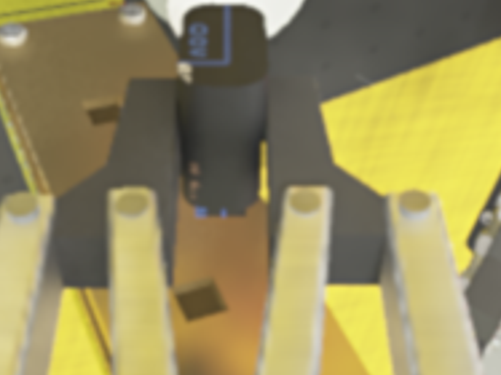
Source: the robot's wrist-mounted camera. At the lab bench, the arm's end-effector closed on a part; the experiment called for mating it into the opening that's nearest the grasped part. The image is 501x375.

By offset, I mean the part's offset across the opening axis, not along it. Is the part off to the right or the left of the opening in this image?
The right

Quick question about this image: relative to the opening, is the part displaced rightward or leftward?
It's displaced rightward.

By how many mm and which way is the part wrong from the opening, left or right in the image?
2 mm right

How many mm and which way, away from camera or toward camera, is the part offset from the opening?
2 mm away from the camera.

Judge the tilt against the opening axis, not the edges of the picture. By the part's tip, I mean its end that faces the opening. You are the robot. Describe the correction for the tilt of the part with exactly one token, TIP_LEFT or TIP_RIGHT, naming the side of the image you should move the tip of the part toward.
TIP_LEFT

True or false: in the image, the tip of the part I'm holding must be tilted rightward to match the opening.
False

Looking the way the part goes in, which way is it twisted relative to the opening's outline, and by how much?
Clockwise, 24°
